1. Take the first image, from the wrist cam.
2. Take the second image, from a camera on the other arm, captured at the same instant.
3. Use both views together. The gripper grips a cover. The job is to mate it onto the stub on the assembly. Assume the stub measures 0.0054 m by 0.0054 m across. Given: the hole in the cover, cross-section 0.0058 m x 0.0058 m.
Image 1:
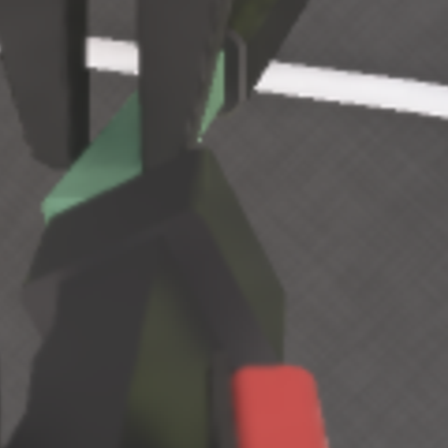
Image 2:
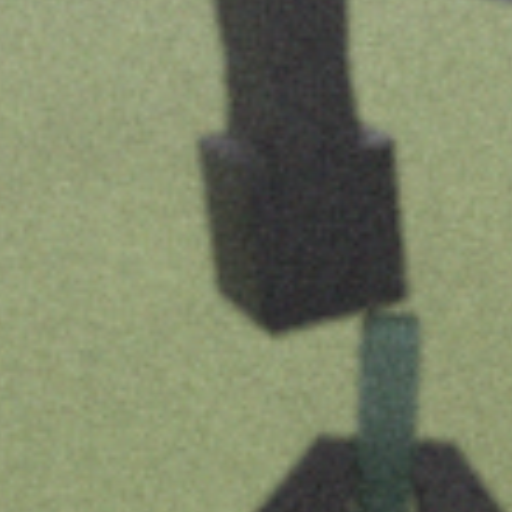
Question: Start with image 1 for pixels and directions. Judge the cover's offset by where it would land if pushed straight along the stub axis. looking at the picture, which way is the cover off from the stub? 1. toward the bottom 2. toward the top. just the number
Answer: 1
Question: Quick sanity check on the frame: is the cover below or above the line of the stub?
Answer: Below
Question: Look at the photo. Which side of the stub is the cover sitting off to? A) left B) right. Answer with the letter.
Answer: B
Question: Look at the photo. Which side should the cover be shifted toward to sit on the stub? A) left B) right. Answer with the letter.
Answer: A
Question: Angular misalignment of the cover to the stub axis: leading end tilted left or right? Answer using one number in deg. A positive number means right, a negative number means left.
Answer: -8
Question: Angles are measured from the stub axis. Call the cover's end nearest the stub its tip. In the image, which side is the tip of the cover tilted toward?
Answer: Left
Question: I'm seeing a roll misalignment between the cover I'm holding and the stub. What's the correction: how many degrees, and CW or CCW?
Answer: 26° CW
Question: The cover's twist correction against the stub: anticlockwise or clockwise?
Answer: The twist correction is clockwise.
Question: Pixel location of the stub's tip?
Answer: [75, 238]
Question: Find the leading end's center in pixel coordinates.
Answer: [166, 259]
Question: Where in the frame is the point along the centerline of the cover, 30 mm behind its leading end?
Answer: [132, 433]
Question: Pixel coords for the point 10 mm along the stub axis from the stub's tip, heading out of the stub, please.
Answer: [40, 284]
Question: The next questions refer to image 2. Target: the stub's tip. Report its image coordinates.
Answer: [391, 318]
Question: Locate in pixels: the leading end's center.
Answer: [311, 297]
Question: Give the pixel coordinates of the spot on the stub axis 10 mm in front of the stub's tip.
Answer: [397, 209]
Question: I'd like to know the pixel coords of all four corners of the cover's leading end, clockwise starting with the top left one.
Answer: [213, 292], [349, 259], [414, 302], [268, 340]
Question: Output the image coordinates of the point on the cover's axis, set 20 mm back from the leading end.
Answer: [286, 76]
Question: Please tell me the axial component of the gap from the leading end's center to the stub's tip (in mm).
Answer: 1 mm
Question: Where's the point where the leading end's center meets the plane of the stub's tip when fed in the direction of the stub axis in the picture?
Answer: [310, 310]
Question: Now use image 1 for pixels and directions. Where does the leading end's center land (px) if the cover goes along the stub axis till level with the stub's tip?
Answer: [170, 254]
